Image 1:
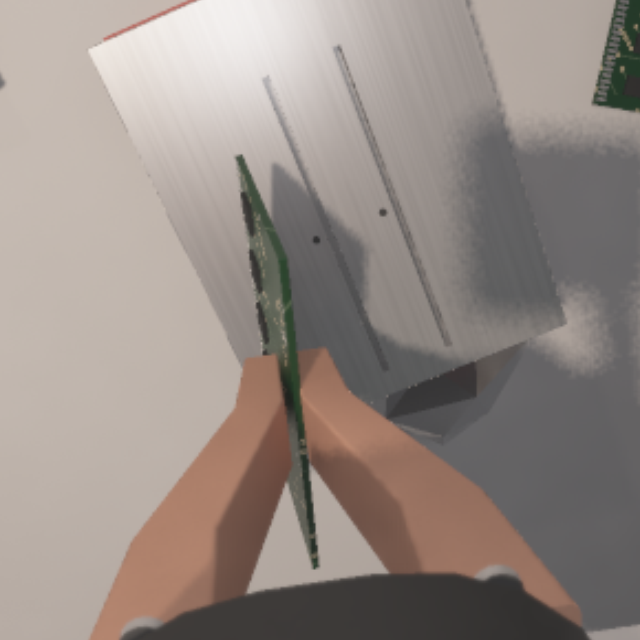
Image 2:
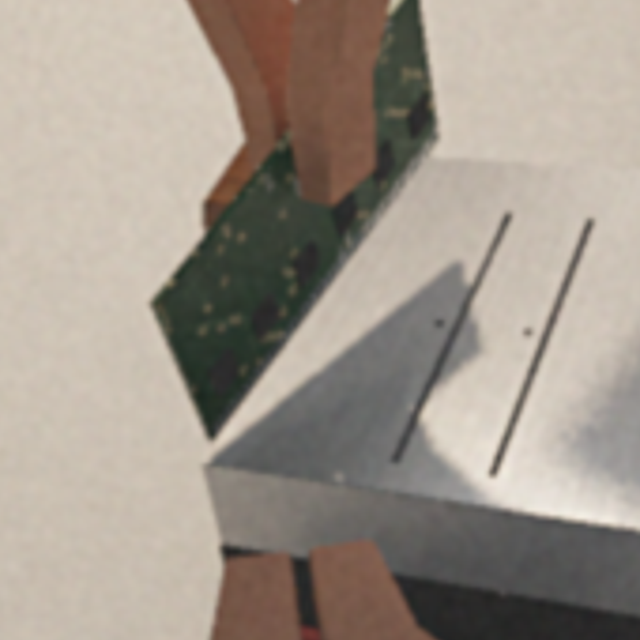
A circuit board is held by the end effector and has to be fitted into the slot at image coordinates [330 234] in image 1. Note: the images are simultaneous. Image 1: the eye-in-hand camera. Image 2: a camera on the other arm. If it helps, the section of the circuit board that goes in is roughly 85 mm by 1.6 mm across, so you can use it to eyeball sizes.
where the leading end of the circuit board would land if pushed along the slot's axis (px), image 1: x=258, y=293
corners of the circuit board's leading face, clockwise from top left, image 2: x=429, y=143, x=435, y=146, x=219, y=435, x=213, y=432
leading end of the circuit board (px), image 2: x=330, y=281
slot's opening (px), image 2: x=457, y=325
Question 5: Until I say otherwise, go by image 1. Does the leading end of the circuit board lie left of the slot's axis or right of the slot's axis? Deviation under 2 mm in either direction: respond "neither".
left
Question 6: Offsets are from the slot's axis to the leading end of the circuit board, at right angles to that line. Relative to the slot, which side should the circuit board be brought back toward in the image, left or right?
Right
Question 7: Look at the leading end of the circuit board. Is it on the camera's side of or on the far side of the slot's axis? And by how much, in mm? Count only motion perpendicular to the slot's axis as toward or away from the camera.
11.4 mm to the far side
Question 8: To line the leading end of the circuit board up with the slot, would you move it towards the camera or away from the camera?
towards
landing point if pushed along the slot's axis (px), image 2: x=338, y=335
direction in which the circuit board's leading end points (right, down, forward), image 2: [0.17, 0.57, 0.81]
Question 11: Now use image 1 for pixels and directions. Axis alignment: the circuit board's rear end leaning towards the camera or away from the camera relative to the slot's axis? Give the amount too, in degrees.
15 deg away
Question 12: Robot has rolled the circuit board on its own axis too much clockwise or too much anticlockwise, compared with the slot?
clockwise
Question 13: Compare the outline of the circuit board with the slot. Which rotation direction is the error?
Clockwise
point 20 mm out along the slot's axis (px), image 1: x=340, y=258
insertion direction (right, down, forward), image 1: [-0.06, -0.32, 0.95]
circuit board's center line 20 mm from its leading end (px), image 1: x=277, y=364
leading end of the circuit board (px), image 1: x=259, y=312
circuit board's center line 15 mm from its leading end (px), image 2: x=318, y=233
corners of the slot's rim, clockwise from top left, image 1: x=264, y=85, x=271, y=82, x=387, y=364, x=381, y=367
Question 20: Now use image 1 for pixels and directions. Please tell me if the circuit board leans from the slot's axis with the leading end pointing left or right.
left
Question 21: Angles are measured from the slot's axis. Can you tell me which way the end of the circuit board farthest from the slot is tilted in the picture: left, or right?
Right
